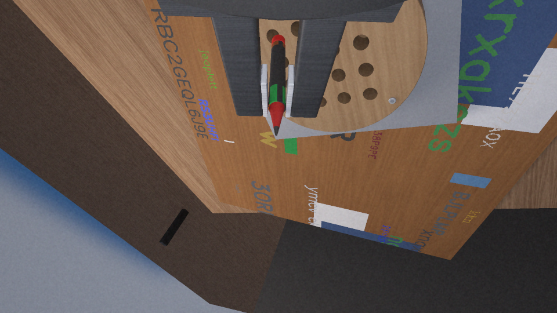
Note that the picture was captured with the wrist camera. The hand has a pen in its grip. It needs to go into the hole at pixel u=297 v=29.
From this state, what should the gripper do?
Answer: Tilt the pen's rear end 18 degrees left and 3 degrees up in the image, pivoting on its leading end. Move the pen 9.5 mm right and 3.7 mm up in the image. Then push it straight in.
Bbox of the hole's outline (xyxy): [290, 21, 305, 36]
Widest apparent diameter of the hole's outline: 16 px
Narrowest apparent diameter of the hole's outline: 14 px
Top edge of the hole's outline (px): [298, 21]
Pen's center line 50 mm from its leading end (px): [277, 81]
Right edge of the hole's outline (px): [305, 30]
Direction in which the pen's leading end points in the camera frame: [0.01, -0.75, 0.66]
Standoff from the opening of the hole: 14.4 mm
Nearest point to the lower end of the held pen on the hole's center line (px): [291, 36]
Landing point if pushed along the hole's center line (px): [284, 32]
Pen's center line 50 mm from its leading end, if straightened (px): [250, 75]
